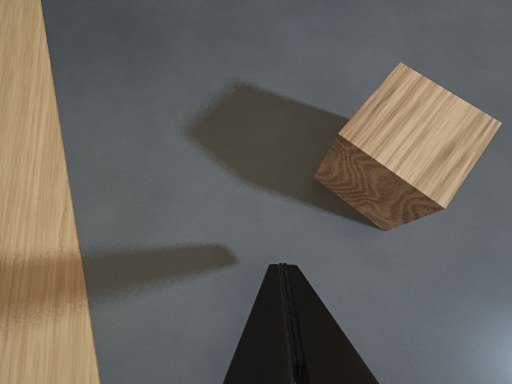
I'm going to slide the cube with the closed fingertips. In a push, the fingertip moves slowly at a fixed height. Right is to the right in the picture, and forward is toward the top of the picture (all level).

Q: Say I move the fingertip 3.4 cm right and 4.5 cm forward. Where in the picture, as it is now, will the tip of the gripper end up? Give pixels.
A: (356, 161)

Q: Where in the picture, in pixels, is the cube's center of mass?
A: (392, 154)

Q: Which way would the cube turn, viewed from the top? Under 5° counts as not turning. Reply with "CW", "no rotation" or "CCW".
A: CW
